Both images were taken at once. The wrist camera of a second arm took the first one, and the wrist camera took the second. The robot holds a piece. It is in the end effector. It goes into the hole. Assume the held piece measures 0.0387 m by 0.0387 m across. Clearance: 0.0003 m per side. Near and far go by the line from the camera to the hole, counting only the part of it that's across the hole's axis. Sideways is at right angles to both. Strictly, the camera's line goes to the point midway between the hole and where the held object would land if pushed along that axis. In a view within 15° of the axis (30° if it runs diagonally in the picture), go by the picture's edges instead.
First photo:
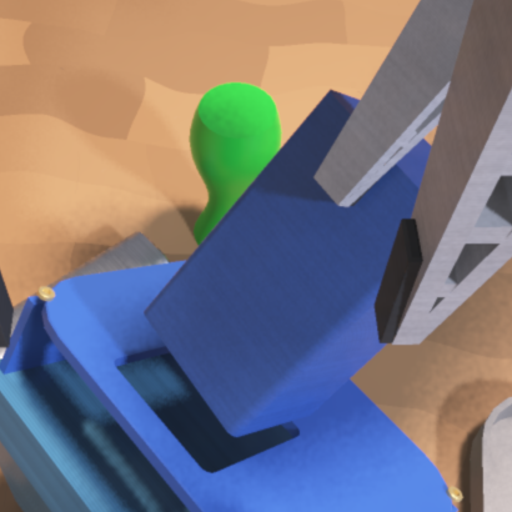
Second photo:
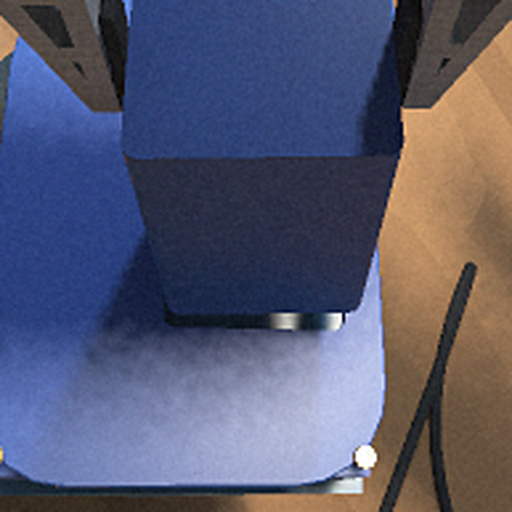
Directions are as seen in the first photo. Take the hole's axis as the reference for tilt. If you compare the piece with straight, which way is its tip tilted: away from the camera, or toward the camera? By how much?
Toward the camera, 4 degrees

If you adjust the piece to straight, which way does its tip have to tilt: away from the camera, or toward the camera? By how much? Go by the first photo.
Away from the camera, 4 degrees

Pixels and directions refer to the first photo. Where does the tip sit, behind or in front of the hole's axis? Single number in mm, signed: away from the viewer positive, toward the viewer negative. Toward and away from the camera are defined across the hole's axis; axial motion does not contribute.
-0.1

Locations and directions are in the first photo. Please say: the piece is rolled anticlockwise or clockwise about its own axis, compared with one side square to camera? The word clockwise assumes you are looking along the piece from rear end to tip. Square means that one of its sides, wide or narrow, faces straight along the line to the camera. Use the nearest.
clockwise

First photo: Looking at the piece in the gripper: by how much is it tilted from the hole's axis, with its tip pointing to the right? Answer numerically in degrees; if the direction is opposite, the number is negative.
-10

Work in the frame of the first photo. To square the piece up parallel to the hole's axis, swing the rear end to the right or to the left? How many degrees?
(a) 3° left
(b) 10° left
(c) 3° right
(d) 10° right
b

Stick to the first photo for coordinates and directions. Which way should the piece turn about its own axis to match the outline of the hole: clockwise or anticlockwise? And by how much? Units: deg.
0°

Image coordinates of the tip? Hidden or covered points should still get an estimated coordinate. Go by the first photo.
[230, 364]

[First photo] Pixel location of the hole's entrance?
[209, 398]

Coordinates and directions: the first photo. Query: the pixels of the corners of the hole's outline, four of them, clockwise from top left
[109, 360], [211, 334], [303, 433], [207, 476]

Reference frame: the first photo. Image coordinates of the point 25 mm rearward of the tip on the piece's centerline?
[295, 297]

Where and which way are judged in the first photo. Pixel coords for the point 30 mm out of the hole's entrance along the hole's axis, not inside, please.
[264, 312]

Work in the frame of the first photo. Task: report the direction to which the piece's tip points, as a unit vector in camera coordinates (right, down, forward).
[-0.59, 0.65, 0.48]

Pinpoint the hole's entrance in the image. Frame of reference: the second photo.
[255, 238]

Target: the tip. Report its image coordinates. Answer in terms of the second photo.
[263, 223]

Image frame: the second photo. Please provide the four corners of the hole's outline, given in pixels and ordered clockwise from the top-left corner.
[169, 151], [339, 158], [345, 330], [162, 326]

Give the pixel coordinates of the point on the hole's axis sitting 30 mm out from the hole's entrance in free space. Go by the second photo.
[275, 197]

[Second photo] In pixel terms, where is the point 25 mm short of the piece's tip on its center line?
[262, 169]

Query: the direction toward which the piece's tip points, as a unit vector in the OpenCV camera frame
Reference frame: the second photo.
[0.00, 0.51, 0.86]

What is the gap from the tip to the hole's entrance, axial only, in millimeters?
12.5 mm

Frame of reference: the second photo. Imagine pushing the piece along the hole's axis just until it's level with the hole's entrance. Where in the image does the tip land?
[255, 238]

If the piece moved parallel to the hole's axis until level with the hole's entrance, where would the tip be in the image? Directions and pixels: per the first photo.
[209, 398]

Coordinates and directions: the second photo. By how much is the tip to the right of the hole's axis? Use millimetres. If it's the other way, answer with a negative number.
0.1
